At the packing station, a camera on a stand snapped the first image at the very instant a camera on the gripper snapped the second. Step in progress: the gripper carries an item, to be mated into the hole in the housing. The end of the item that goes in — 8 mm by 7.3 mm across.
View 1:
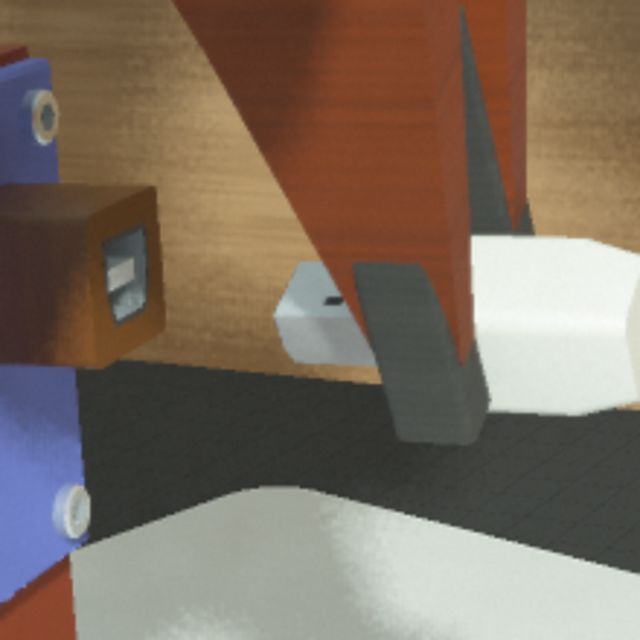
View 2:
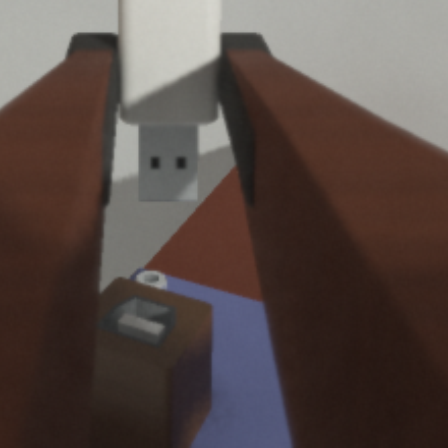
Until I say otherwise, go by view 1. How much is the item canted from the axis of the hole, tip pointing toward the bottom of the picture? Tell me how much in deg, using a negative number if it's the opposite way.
0
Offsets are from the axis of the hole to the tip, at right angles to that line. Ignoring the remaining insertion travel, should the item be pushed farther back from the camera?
Yes.
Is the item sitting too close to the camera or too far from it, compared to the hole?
Too close
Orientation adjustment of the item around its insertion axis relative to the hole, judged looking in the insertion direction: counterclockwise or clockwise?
clockwise
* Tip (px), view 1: (293, 315)
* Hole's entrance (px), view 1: (127, 275)
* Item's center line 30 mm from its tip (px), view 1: (587, 327)
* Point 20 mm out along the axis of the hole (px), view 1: (309, 281)
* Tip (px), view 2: (167, 189)
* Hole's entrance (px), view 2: (141, 318)
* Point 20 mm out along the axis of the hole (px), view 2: (141, 188)
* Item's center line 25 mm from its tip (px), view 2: (168, 16)
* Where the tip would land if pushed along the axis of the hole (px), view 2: (166, 312)
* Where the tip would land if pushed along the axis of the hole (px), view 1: (118, 308)
